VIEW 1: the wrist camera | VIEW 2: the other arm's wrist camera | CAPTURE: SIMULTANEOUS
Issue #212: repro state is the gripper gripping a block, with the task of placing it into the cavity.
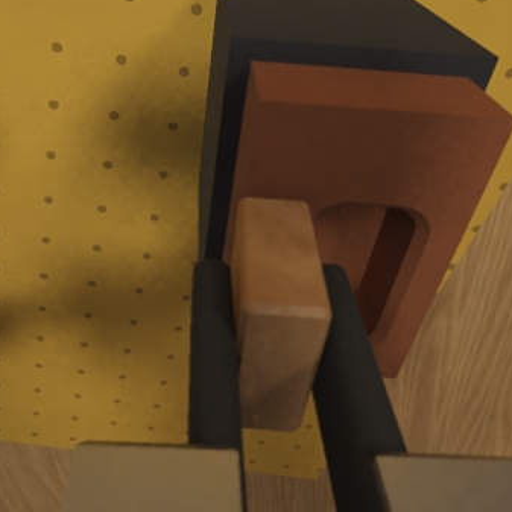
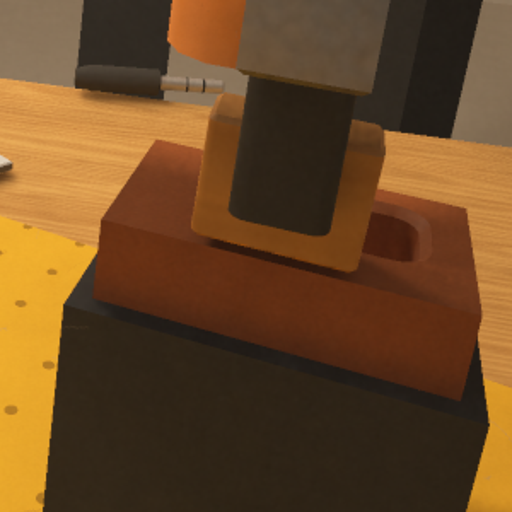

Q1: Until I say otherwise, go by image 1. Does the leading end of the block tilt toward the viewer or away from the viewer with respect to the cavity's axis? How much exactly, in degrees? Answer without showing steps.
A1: 1° toward
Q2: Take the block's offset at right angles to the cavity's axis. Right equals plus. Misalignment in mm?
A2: -12.5 mm
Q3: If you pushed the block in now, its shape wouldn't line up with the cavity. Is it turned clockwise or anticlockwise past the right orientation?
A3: It's turned anticlockwise past it.
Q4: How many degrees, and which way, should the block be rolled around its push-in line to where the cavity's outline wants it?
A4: 2° clockwise.
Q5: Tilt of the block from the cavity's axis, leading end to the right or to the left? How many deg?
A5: 3° right
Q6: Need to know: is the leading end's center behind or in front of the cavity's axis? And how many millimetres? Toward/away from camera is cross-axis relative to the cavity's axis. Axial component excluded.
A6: 12.2 mm in front
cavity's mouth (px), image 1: (348,286)
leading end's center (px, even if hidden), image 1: (264,258)
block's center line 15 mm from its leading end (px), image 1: (270,336)
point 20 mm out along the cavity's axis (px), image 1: (384,393)
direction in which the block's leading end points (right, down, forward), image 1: [0.07, -0.53, 0.84]
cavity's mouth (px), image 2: (322,213)
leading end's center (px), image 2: (273,238)
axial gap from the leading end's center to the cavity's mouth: 1.7 mm
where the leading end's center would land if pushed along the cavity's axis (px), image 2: (272,247)
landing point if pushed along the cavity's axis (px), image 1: (263,251)
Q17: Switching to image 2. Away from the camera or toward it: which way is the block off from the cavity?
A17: toward
